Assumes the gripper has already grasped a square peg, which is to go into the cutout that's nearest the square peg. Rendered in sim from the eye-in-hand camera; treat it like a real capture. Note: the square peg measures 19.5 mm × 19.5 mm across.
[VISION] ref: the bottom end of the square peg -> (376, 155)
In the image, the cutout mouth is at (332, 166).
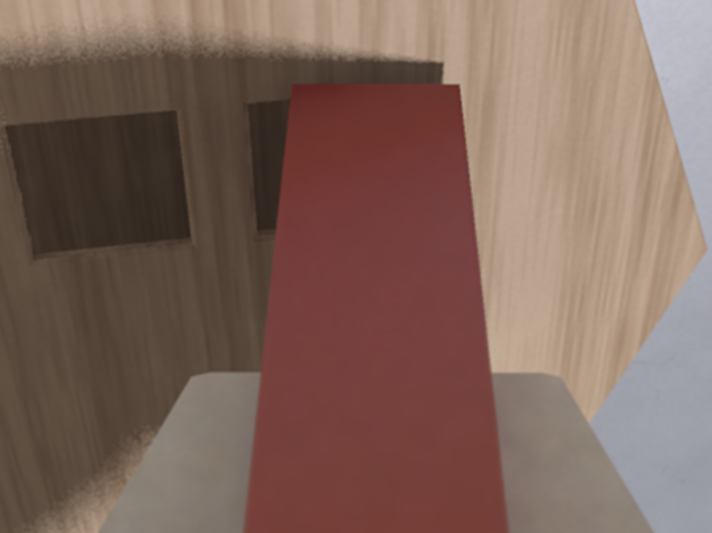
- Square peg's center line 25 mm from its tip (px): (376, 281)
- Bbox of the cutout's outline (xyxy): [248, 90, 411, 238]
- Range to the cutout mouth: 15.6 cm
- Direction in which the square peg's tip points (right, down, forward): [0.00, -0.62, 0.79]
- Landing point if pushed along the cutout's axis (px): (370, 139)
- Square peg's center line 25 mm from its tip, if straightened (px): (418, 285)
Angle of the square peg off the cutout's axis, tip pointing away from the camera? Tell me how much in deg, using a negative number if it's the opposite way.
5
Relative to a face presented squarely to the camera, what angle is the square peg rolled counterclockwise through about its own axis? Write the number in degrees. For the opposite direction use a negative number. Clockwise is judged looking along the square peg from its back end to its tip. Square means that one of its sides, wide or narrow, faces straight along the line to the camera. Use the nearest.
0
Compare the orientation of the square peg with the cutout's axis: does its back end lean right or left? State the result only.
Left
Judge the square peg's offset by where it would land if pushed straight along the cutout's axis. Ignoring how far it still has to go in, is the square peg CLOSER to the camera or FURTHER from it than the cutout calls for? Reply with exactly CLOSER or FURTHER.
CLOSER
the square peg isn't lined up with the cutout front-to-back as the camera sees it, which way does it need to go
back, away from the camera
